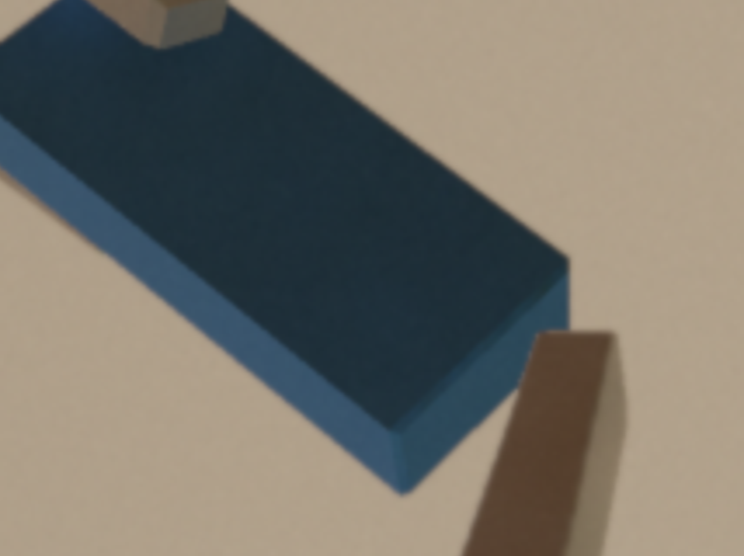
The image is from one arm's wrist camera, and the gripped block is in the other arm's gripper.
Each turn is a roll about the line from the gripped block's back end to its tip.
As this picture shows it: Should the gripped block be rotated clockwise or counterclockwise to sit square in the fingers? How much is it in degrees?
Clockwise, 28°
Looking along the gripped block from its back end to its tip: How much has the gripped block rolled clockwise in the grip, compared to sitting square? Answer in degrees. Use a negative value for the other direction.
28
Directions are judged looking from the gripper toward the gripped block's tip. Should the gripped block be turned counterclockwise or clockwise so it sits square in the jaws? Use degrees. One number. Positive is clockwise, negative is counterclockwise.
-28
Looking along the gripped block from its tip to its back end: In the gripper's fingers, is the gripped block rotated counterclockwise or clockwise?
Counterclockwise
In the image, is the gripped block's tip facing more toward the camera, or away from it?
Toward
